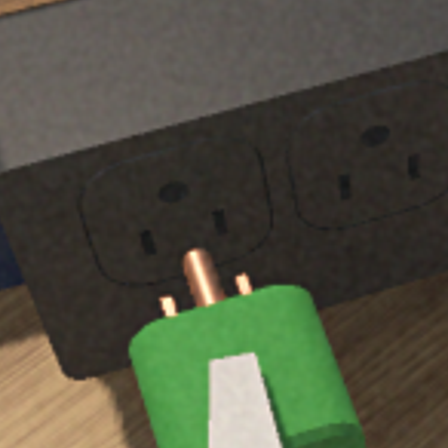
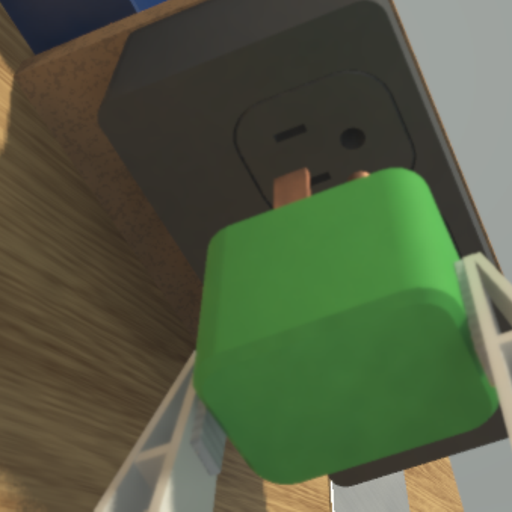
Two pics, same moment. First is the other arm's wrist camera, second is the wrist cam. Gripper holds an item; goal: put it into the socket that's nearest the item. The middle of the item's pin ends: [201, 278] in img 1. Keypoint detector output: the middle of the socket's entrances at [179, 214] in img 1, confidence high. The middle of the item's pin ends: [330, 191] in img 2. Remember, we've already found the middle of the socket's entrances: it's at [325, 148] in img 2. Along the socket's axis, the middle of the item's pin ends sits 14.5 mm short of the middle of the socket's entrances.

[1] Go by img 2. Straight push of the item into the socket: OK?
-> Yes. It's lined up and straight, so push it straight in.
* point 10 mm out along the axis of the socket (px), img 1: [194, 258]
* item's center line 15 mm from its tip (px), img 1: [225, 349]
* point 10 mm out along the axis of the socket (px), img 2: [328, 177]
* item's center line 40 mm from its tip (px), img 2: [346, 359]
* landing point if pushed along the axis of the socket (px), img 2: [326, 148]
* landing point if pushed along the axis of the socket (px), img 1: [179, 214]
